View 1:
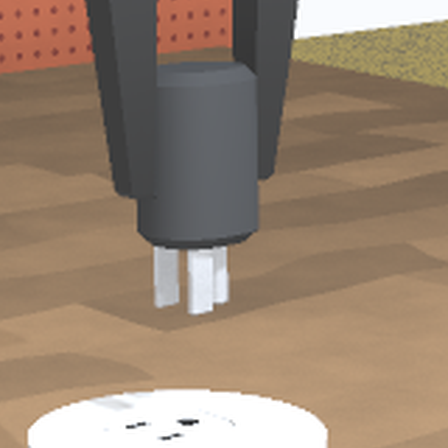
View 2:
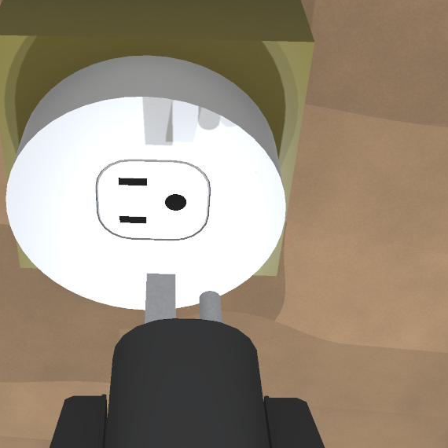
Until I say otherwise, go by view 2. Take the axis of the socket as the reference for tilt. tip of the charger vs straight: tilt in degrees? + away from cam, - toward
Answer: +2°
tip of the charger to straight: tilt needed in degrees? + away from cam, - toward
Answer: -2°
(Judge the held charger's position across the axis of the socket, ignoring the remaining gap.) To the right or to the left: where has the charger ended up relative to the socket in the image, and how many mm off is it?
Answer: To the right, 8.0 mm
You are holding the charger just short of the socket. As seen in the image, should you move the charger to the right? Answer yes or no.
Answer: No
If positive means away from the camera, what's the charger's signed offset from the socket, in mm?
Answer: +2.5 mm
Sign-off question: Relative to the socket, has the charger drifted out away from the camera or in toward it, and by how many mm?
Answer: Out away from the camera, 2.5 mm
